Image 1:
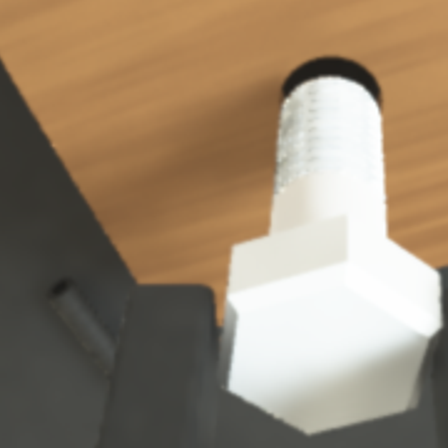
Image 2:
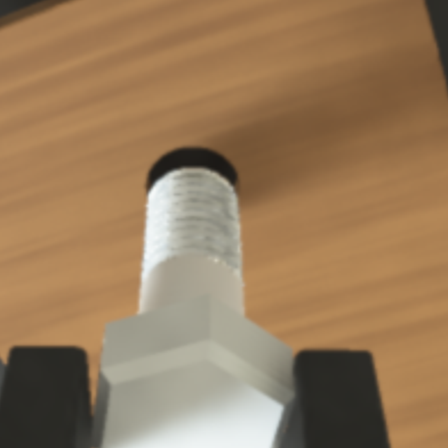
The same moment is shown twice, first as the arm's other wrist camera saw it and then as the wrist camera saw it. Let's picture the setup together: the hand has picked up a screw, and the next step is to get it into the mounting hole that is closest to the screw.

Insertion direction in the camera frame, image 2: [-0.01, -0.65, 0.76]
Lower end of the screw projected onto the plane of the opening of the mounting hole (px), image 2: (193, 188)
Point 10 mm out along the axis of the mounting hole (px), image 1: (330, 134)
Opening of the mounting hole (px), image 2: (192, 187)
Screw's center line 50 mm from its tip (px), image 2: (190, 409)
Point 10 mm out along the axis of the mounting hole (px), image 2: (192, 217)
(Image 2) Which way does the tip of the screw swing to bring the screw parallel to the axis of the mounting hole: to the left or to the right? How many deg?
0.0°
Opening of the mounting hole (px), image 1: (330, 101)
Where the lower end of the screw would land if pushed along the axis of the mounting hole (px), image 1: (330, 100)
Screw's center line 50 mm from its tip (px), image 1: (326, 341)
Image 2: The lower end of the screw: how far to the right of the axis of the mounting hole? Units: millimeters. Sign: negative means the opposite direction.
0.1
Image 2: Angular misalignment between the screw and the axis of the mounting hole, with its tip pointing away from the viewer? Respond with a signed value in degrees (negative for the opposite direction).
0.0
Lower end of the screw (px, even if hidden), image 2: (193, 205)
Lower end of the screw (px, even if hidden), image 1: (329, 118)
